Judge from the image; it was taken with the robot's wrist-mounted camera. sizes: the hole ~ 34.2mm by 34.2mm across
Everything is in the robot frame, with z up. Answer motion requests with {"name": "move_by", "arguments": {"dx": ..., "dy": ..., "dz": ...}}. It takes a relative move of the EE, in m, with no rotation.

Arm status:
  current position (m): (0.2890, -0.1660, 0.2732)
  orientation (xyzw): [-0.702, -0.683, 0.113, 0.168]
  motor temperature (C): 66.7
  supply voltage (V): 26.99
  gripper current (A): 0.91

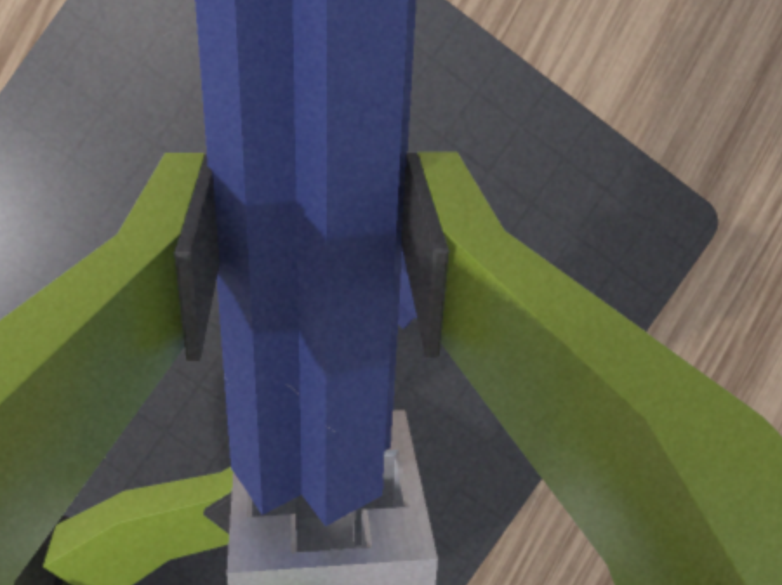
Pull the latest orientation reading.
[-0.702, -0.683, 0.113, 0.168]
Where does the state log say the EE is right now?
(0.2890, -0.1660, 0.2732)
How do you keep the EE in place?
{"name": "move_by", "arguments": {"dx": 0.0000, "dy": 0.0000, "dz": 0.0000}}
